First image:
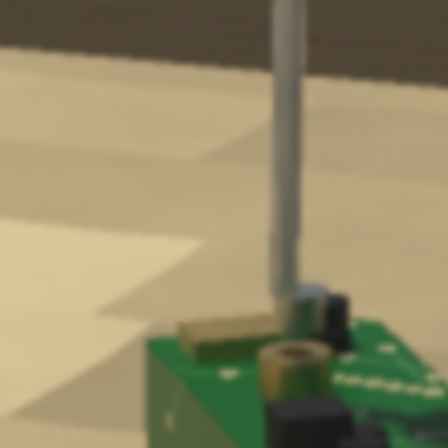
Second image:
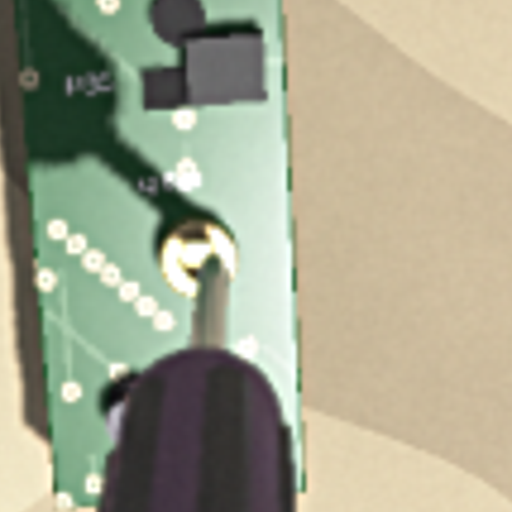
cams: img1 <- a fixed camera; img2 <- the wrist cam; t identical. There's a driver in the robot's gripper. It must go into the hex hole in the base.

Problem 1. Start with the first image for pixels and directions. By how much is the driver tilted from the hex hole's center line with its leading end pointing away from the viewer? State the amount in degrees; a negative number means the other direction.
-1

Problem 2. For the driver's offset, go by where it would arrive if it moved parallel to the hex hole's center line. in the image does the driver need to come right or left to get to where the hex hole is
right

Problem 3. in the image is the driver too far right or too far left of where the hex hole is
too far left

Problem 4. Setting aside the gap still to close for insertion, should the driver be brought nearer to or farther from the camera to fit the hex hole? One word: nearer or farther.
farther

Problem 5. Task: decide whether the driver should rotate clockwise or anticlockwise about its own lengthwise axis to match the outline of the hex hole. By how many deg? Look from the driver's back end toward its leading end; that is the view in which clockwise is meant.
Hard to tell from this view: probably between 17° clockwise and 18° anticlockwise. A closer look or another angle would help.
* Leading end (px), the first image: (283, 294)
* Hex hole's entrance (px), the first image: (295, 350)
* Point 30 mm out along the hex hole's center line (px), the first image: (290, 63)
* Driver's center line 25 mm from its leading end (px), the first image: (288, 51)
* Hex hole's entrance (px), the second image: (199, 261)
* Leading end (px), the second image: (213, 267)
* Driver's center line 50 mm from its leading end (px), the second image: (203, 408)
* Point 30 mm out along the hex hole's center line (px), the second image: (206, 329)
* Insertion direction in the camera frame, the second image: [0.01, -0.37, 0.93]
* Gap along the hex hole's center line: 0.006 m
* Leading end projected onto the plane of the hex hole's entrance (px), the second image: (211, 254)
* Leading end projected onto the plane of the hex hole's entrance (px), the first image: (284, 353)

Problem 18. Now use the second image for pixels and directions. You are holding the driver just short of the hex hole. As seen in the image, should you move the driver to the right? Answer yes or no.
No

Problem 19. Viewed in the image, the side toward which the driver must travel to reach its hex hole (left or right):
Left
